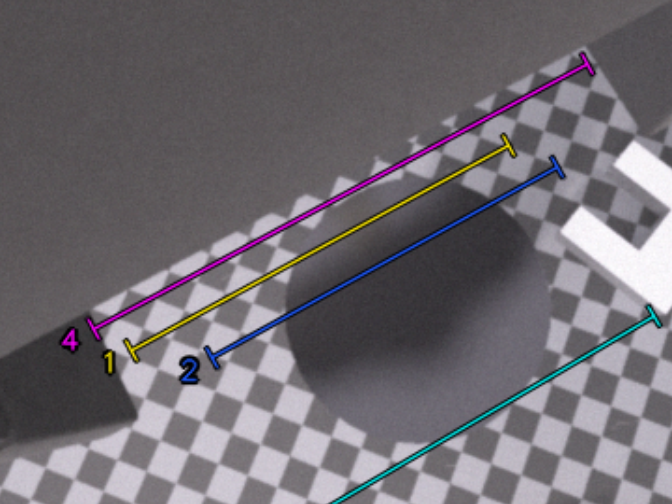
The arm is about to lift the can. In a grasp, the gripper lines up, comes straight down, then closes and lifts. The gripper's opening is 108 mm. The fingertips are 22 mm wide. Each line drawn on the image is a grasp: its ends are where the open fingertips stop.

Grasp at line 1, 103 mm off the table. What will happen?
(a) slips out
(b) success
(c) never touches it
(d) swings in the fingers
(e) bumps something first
a
